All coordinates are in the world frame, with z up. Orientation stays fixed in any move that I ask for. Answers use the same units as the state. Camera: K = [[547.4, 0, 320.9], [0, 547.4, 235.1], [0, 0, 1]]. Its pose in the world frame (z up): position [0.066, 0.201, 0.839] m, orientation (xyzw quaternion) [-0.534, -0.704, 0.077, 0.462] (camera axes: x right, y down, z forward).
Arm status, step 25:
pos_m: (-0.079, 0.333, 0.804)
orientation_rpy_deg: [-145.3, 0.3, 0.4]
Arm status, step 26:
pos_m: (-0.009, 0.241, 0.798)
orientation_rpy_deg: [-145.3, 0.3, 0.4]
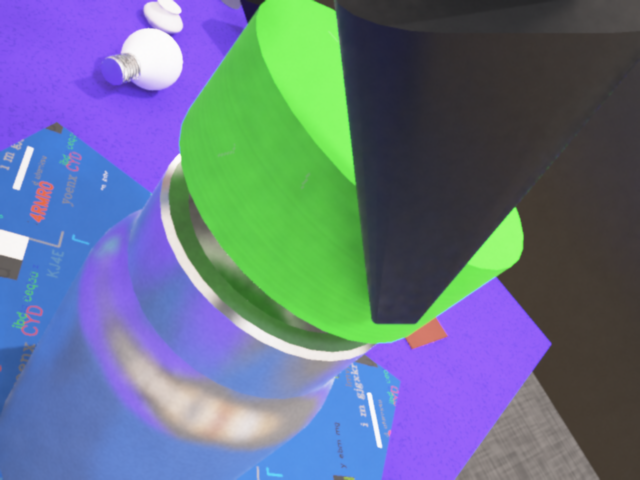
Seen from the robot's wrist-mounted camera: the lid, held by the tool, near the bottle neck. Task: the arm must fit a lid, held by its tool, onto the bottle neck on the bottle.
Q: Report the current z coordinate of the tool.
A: 0.798
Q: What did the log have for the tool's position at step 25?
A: (-0.079, 0.333, 0.804)
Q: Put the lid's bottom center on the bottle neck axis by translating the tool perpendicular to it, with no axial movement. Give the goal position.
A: (-0.009, 0.241, 0.798)
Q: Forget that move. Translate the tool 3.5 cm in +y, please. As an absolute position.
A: (-0.009, 0.276, 0.798)
